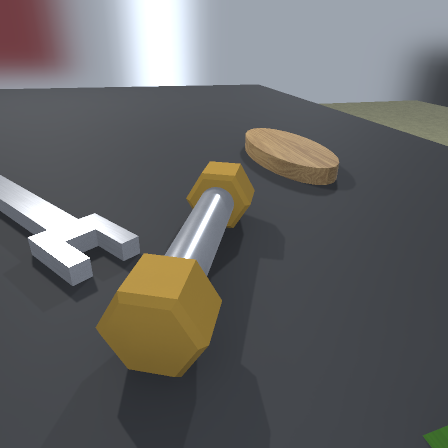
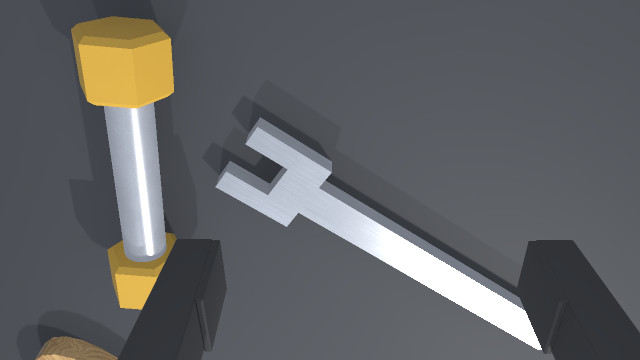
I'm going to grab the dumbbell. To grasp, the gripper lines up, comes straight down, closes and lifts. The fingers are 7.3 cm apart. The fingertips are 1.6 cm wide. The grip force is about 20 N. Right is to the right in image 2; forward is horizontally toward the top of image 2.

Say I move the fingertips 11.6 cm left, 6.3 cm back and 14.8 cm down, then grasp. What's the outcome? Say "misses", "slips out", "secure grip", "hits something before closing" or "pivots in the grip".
secure grip

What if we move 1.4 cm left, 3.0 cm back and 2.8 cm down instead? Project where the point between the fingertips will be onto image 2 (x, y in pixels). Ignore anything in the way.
(318, 279)

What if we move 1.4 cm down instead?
(368, 230)

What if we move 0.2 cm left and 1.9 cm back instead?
(358, 320)

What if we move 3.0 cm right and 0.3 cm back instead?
(492, 275)

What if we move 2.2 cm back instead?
(367, 329)

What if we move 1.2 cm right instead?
(419, 265)
